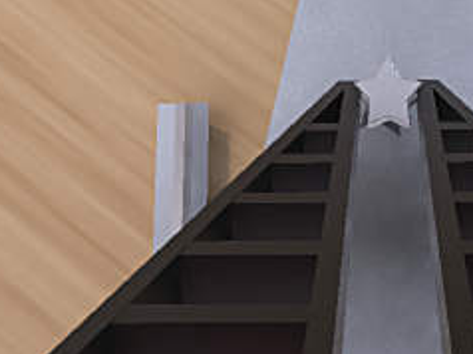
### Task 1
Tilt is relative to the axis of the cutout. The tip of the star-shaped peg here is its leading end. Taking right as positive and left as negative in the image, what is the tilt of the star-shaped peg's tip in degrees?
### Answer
2°
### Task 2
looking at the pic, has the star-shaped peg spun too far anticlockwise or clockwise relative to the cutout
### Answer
anticlockwise
